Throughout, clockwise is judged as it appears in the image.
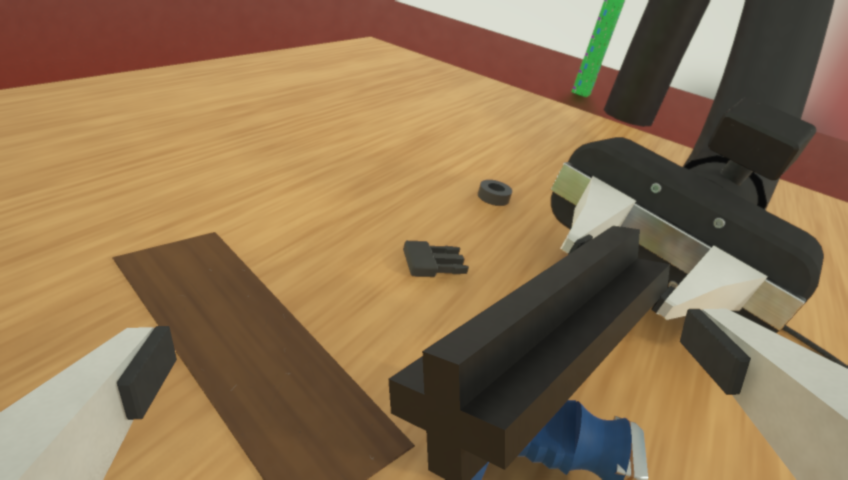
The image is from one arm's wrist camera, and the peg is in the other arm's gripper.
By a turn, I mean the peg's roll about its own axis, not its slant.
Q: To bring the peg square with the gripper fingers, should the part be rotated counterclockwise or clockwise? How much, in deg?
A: clockwise, 25 degrees
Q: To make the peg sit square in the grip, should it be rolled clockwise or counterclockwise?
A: clockwise
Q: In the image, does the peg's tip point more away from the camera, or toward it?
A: toward
